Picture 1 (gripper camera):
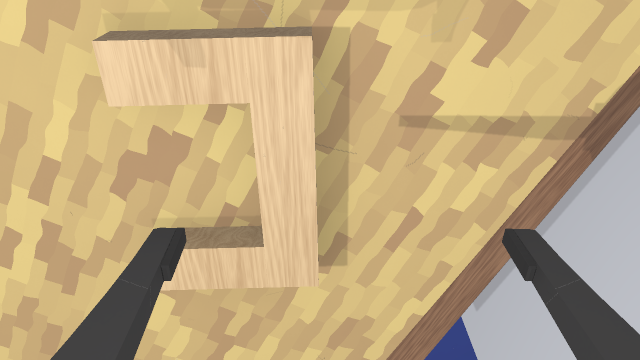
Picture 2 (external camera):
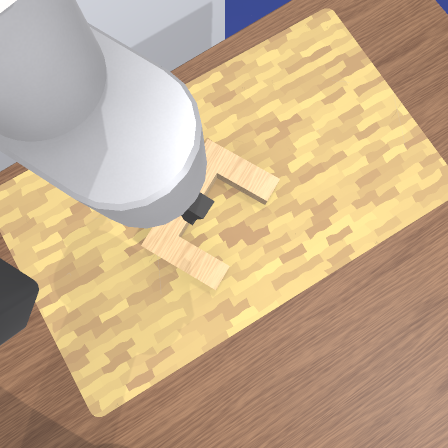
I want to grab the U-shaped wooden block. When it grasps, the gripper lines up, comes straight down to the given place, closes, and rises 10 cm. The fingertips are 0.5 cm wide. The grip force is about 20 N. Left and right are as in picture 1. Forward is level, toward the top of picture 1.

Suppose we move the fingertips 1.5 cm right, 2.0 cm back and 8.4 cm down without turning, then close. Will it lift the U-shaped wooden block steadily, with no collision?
No.

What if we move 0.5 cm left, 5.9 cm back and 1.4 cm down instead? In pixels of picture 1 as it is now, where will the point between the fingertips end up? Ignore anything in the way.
[323, 345]

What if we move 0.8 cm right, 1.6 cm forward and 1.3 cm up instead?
[386, 208]

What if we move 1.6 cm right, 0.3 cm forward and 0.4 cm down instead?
[402, 214]

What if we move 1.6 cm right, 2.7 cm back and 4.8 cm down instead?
[376, 216]

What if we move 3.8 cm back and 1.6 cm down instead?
[339, 296]

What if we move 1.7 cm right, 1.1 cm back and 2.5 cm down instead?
[390, 216]

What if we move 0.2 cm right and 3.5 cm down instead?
[344, 172]
